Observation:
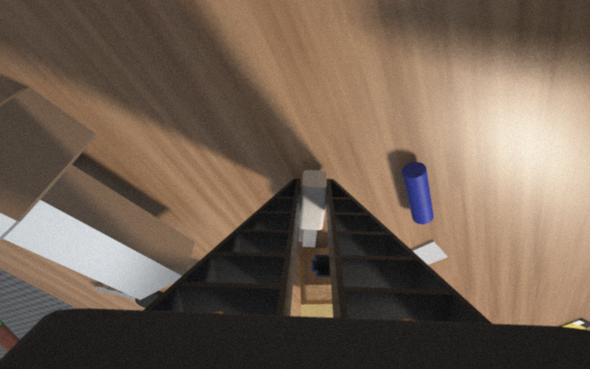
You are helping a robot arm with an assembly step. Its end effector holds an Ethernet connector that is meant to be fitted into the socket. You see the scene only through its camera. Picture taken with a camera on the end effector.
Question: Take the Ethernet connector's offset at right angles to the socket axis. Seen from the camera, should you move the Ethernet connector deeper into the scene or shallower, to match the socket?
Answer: Shallower
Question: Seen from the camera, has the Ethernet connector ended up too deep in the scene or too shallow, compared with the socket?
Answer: Too deep
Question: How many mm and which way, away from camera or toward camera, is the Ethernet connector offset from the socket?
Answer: 7.8 mm away from the camera.
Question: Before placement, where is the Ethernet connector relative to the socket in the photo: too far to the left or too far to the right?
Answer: It's too far to the left.
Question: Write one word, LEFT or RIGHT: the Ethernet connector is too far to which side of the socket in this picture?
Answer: LEFT
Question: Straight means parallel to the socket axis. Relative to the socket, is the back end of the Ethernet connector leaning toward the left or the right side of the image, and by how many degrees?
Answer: Toward the right side, 4 degrees
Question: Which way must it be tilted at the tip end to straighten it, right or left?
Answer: right
